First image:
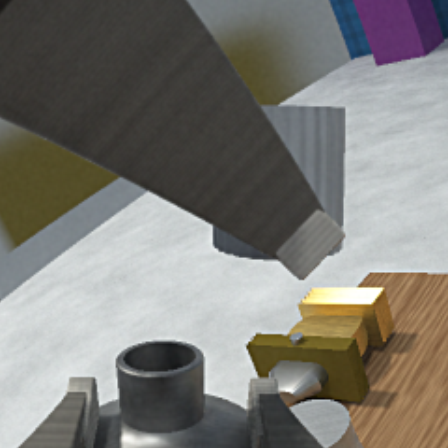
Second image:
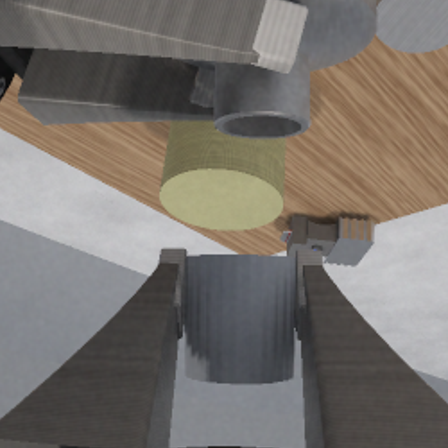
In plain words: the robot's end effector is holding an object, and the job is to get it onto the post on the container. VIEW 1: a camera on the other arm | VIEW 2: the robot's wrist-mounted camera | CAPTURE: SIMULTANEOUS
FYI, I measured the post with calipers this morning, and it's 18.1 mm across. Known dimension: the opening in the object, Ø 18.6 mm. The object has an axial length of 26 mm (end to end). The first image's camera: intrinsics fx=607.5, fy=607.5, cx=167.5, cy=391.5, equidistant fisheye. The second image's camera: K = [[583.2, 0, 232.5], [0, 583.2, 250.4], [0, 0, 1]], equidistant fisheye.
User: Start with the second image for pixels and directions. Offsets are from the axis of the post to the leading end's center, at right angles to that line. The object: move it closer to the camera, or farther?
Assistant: Closer
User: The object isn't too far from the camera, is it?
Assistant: Yes, it is.
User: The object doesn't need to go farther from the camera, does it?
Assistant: No, it doesn't.
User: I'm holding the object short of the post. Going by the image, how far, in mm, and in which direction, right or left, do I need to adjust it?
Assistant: 4 mm, right
